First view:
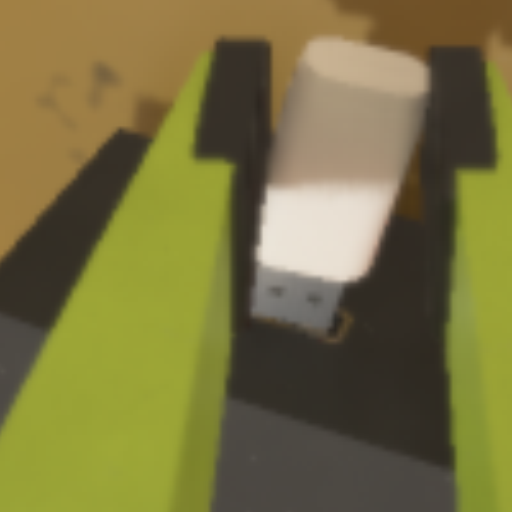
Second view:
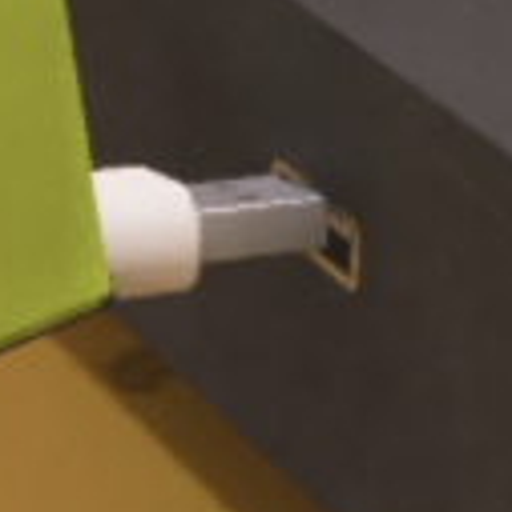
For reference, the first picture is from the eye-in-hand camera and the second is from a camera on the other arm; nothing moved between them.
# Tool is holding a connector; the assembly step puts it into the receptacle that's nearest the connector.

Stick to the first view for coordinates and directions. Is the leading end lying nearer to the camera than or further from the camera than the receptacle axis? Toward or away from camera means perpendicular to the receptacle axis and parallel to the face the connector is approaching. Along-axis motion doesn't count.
Nearer
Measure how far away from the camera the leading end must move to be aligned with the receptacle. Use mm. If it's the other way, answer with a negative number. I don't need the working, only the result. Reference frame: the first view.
2.0
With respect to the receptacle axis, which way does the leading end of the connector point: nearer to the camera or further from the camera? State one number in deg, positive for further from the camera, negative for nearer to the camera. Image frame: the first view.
6
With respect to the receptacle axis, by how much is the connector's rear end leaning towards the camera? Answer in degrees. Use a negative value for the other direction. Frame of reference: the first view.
6
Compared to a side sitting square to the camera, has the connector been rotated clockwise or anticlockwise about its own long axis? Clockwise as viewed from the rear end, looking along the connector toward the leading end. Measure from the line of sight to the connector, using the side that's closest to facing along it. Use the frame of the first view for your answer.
Anticlockwise
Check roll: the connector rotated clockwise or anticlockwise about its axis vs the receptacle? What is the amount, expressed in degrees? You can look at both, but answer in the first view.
Anticlockwise, 17°
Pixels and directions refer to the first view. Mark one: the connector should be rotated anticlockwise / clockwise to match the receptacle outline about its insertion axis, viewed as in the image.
clockwise
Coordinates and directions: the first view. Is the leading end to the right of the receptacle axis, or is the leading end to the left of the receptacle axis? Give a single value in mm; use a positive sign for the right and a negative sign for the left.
-1.6
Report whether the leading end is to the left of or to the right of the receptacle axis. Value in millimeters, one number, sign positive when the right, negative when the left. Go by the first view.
-1.6
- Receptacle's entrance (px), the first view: (298, 314)
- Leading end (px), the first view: (287, 310)
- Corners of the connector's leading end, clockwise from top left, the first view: (246, 289), (330, 307), (328, 331), (243, 313)
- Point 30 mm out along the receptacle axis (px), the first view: (325, 139)
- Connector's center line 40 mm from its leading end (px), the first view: (360, 92)
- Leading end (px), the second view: (300, 211)
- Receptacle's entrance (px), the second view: (314, 224)
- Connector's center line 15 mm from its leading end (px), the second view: (133, 230)
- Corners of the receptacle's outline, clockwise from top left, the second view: (278, 169), (352, 228), (351, 280), (278, 219)
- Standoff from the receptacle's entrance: 2.1 mm
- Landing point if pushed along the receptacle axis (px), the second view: (321, 205)
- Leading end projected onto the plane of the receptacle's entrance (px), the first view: (285, 321)
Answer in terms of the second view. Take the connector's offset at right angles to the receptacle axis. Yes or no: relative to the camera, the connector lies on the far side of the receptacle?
No
